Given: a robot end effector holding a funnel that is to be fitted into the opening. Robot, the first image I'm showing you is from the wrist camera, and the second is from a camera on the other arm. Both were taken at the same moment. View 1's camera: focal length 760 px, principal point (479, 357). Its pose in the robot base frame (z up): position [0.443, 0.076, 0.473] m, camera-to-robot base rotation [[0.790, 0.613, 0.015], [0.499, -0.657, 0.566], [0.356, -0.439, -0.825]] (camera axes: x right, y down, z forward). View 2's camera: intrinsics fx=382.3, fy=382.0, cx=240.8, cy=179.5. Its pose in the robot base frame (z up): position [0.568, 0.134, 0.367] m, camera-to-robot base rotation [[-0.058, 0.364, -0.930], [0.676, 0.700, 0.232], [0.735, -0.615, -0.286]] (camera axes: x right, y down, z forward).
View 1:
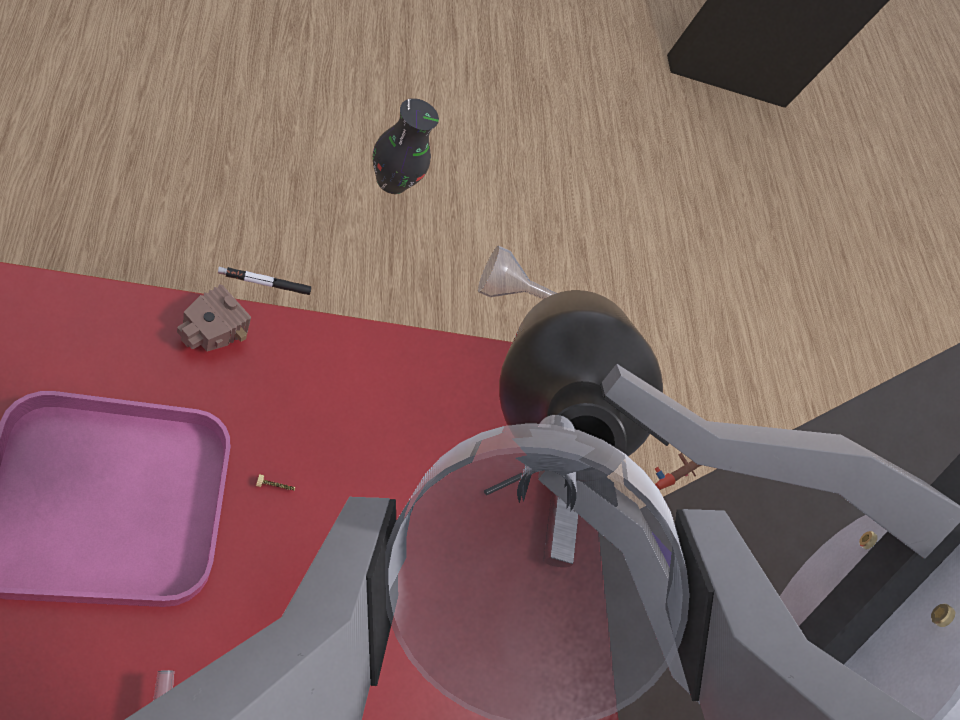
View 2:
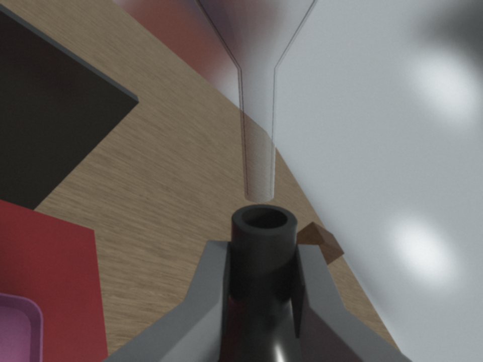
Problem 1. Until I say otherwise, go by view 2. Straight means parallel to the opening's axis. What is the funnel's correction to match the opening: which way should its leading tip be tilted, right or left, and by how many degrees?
Left, 3 degrees
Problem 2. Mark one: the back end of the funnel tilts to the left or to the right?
left
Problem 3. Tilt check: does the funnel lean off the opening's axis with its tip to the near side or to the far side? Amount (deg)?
0°
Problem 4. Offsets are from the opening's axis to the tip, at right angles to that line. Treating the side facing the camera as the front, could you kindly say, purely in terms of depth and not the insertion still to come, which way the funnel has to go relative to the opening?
Toward the front
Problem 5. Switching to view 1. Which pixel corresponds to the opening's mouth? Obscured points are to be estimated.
(586, 443)
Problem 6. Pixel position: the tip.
(555, 433)
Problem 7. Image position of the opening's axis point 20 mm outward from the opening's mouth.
(589, 471)
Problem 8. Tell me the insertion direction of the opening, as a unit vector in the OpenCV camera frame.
[0.11, -0.16, 0.98]
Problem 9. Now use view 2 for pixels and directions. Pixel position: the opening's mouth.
(264, 217)
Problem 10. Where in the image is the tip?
(259, 196)
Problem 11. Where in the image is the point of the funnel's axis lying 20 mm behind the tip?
(258, 127)
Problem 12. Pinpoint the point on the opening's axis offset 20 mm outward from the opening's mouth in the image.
(268, 145)
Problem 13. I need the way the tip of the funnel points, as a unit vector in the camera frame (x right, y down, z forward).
[0.03, 0.93, 0.36]
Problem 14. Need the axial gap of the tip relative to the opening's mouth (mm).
3.0 mm
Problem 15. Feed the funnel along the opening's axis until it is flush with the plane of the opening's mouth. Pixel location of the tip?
(258, 206)
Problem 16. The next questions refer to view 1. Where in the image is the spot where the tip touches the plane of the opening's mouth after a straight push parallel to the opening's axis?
(556, 429)
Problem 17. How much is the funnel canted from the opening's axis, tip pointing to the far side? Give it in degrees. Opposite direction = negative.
-2
